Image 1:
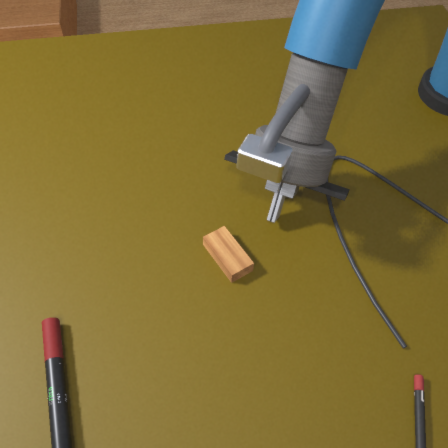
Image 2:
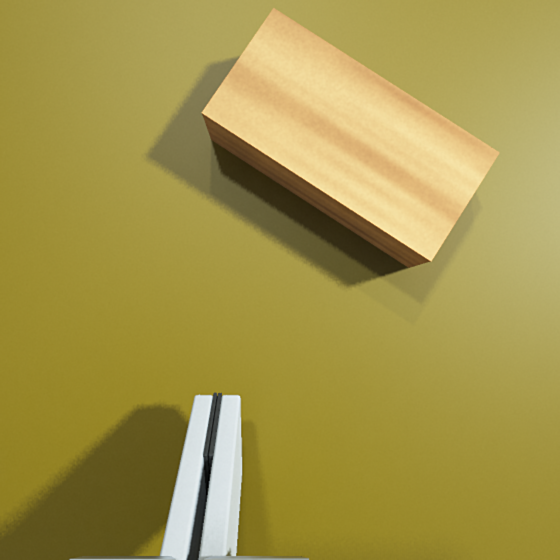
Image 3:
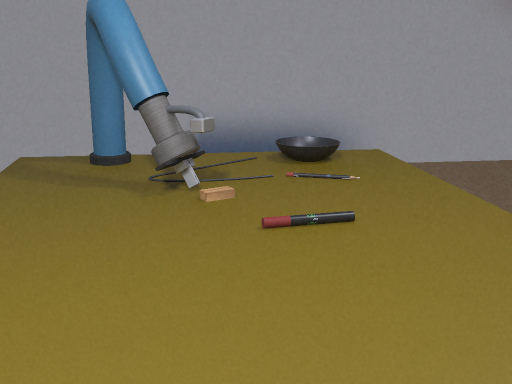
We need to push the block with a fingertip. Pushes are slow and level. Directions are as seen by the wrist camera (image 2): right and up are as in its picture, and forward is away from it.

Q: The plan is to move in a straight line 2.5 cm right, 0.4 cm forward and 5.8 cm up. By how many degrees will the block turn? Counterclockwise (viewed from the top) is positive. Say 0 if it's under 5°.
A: 0
